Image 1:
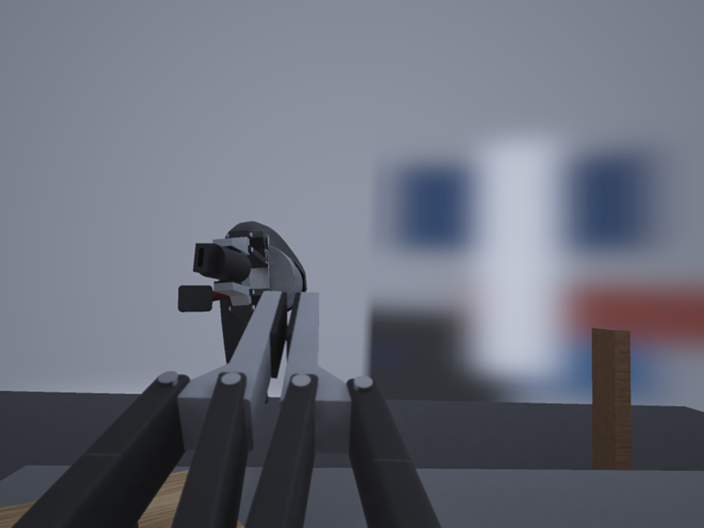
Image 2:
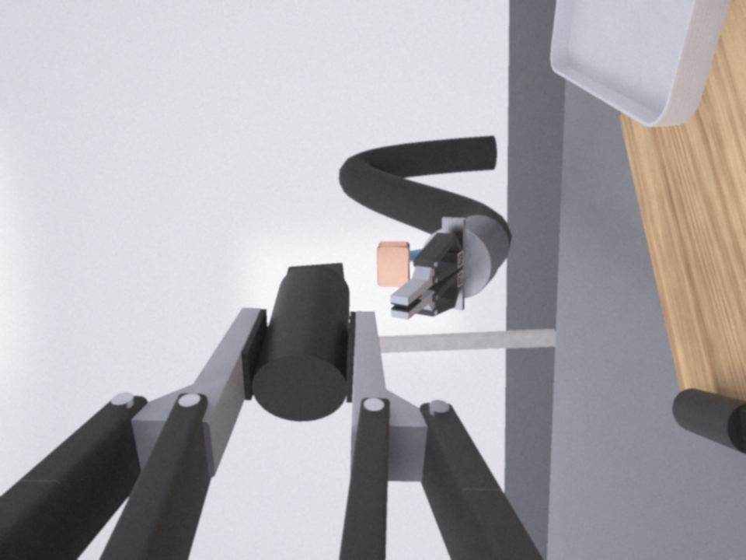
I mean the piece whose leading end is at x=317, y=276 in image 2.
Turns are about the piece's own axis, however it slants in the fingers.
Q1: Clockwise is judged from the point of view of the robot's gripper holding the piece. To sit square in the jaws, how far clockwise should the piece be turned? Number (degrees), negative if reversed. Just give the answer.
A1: 7

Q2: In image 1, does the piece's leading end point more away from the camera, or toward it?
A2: toward

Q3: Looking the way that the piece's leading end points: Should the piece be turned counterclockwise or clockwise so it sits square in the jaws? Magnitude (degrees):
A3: clockwise, 7°
